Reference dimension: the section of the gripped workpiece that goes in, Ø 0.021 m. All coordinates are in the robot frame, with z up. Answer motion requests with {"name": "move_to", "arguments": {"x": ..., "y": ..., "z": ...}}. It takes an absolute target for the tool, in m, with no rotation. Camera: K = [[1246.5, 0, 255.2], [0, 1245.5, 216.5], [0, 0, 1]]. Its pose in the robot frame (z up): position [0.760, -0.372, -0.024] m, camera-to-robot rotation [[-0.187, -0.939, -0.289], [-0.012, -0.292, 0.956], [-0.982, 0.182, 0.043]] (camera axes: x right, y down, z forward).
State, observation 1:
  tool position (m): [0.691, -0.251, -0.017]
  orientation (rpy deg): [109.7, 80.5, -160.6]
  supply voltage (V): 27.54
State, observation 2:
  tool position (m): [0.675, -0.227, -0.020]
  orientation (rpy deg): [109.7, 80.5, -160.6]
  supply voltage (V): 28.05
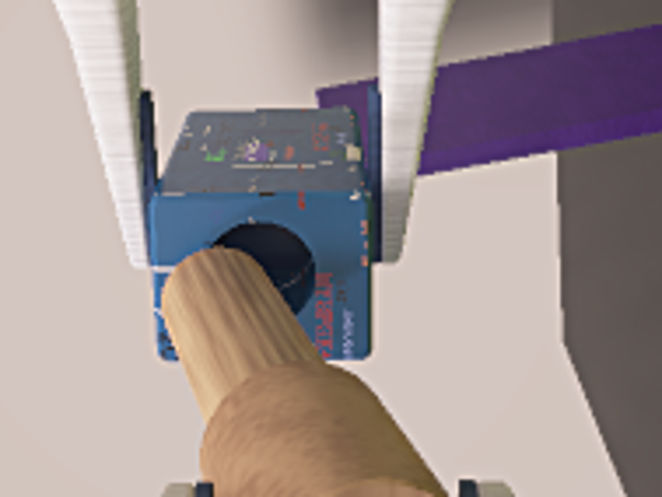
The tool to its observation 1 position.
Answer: {"name": "move_to", "arguments": {"x": 0.691, "y": -0.251, "z": -0.017}}
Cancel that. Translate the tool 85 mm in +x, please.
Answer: {"name": "move_to", "arguments": {"x": 0.760, "y": -0.227, "z": -0.020}}
